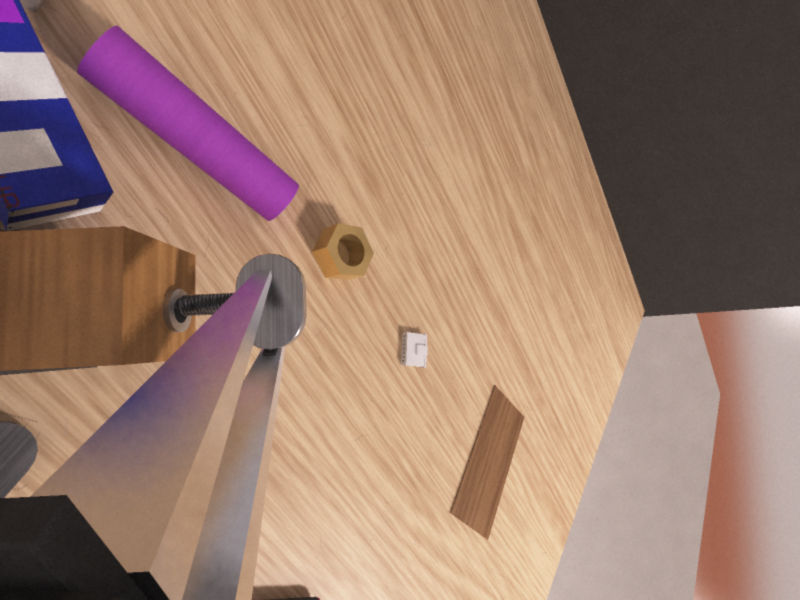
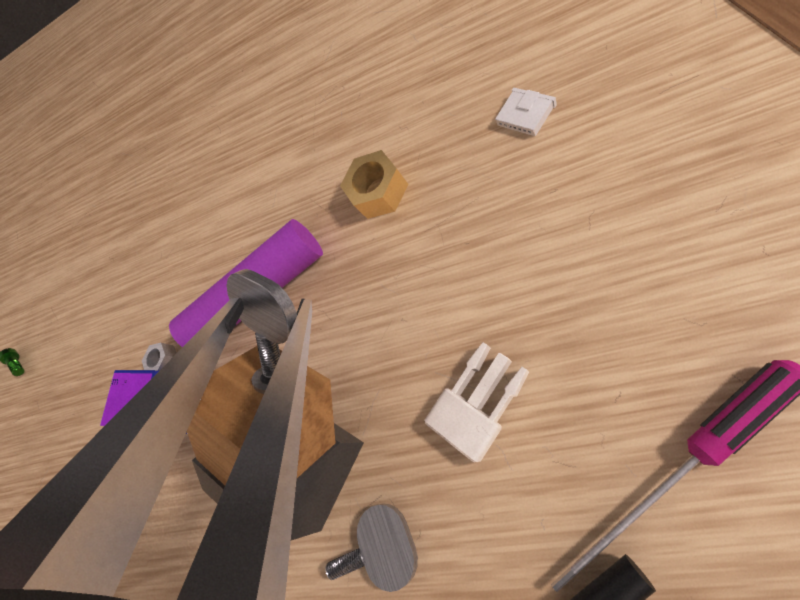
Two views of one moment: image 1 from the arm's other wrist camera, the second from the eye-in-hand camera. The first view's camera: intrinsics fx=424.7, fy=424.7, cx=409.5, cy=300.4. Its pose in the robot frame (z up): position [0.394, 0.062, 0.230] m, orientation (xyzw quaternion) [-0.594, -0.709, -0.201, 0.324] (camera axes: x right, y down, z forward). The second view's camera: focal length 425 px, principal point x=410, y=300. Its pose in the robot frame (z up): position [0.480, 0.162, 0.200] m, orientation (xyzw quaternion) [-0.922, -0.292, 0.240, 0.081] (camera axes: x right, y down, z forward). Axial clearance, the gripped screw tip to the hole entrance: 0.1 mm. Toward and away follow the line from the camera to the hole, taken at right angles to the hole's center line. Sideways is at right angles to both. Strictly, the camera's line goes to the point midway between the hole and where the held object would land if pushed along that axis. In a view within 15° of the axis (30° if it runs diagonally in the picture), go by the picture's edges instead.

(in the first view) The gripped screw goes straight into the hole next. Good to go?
No. Move the gripped screw 1.8 mm toward the bottom of the picture and 2.1 mm to the near side. Then push it straight in.
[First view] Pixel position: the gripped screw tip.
x=184, y=305
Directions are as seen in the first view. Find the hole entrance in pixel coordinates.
x=180, y=310
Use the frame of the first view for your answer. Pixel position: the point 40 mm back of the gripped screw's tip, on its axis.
x=293, y=300
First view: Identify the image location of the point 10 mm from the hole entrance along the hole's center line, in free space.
x=208, y=309
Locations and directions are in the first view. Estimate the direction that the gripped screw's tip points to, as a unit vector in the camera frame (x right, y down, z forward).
[-1.00, 0.05, -0.01]
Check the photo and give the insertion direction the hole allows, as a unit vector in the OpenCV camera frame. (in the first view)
[-1.00, 0.05, -0.01]
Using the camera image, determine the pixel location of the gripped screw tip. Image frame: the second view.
x=272, y=371
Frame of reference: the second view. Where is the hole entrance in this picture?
x=272, y=376
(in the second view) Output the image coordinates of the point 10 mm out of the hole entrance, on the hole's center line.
x=268, y=357
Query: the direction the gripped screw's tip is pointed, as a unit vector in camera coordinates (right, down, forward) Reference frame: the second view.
[-0.04, 0.84, 0.53]
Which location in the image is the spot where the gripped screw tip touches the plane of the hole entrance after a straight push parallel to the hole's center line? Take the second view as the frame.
x=272, y=371
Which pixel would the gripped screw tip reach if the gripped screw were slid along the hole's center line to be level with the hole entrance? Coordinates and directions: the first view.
x=183, y=305
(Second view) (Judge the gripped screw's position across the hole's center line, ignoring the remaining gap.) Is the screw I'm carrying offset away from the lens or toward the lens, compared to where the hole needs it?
It's offset away from the lens.
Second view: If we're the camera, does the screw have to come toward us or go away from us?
toward us
